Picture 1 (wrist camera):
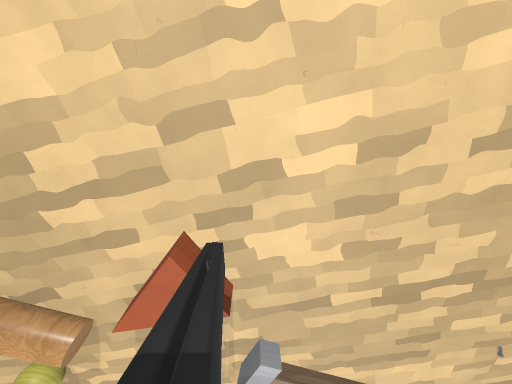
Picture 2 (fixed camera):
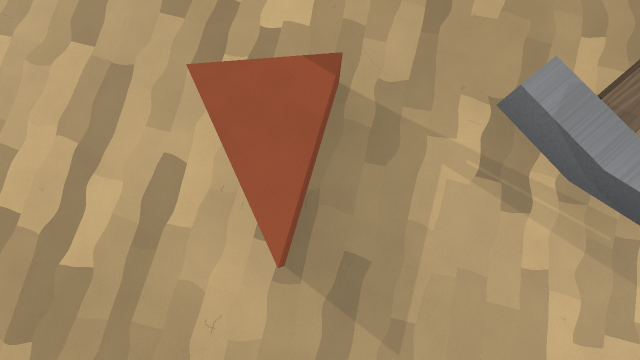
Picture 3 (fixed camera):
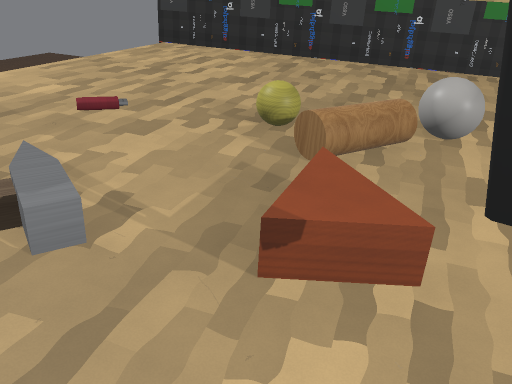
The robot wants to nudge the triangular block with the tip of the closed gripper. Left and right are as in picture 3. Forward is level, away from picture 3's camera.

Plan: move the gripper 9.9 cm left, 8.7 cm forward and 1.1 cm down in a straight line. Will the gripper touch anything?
No.
